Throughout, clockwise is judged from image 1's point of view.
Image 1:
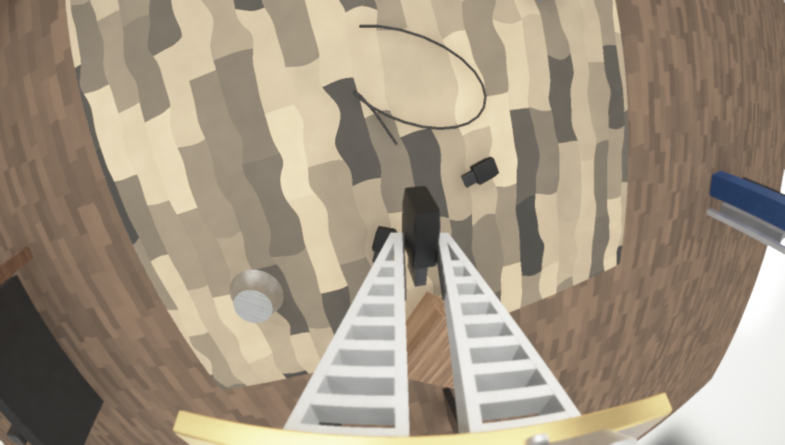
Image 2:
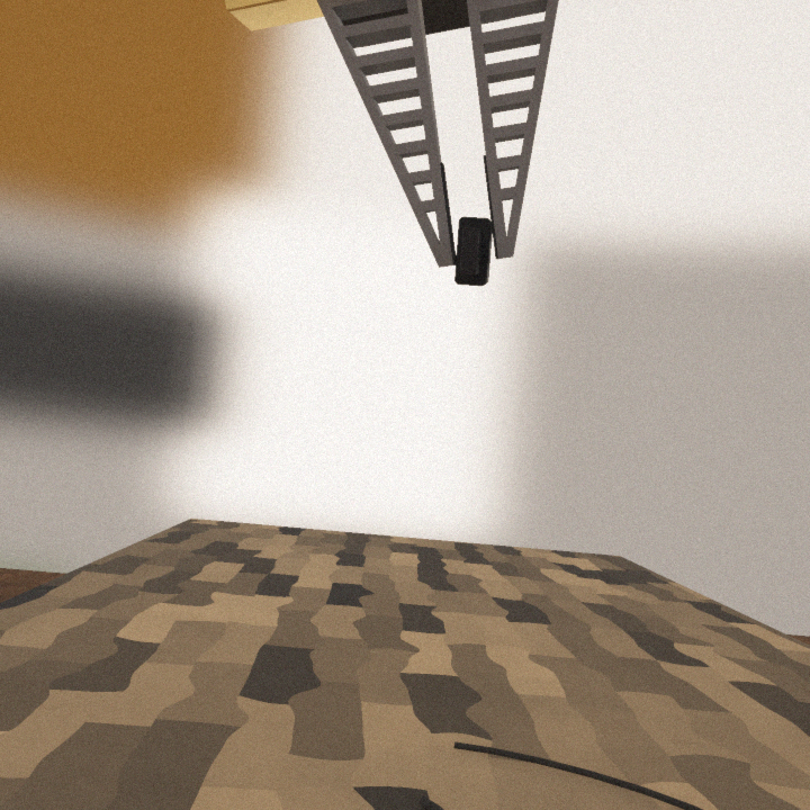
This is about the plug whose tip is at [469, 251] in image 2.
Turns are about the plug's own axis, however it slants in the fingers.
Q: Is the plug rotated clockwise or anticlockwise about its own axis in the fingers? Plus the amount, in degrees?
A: 12 deg anticlockwise
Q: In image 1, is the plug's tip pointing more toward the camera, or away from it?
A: away
